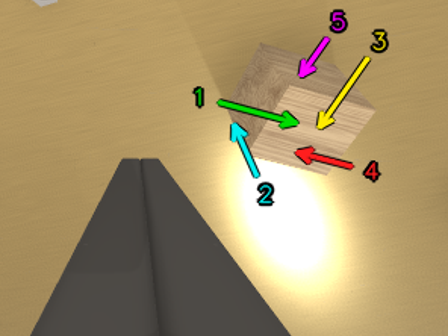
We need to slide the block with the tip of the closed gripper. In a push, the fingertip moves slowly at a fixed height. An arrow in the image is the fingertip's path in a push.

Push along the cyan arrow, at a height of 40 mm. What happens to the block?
It slides, and turns clockwise by about 25° (seen from above).
